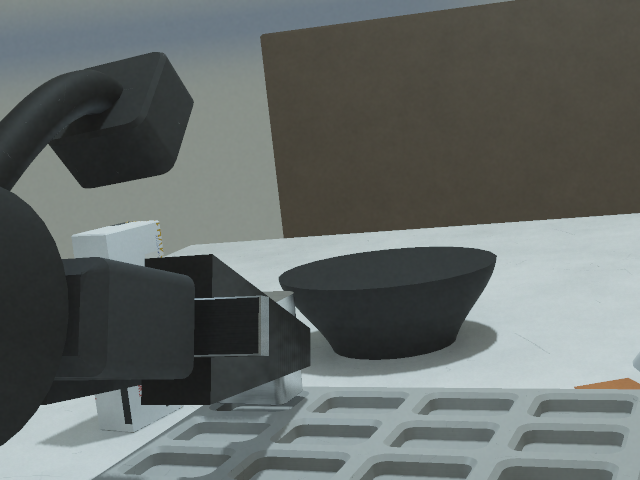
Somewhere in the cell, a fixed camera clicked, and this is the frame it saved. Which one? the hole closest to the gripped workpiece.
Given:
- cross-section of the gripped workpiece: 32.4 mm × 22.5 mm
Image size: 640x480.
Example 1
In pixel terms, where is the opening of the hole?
(259, 400)
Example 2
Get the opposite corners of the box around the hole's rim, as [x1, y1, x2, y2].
[209, 391, 308, 410]
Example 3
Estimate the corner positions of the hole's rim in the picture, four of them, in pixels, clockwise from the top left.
(209, 409), (236, 391), (308, 391), (284, 410)
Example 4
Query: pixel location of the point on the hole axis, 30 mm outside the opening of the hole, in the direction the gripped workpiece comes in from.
(250, 329)
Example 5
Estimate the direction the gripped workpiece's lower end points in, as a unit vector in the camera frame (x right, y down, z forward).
[0.09, 0.99, 0.14]
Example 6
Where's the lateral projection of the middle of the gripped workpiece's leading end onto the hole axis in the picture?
(258, 395)
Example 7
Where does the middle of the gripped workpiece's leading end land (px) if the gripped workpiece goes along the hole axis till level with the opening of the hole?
(259, 401)
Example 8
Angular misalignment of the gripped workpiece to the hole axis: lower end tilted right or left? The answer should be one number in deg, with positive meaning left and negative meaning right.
+1
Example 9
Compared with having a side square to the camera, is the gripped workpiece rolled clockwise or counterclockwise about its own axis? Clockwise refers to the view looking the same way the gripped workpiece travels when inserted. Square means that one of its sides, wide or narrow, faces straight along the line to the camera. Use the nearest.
clockwise
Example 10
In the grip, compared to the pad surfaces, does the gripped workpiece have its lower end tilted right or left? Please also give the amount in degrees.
Unclear from this view: somewhere between 15° left and 16° right. I'd look again from closer, or from another side.
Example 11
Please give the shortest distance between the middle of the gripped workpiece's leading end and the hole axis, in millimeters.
1.2
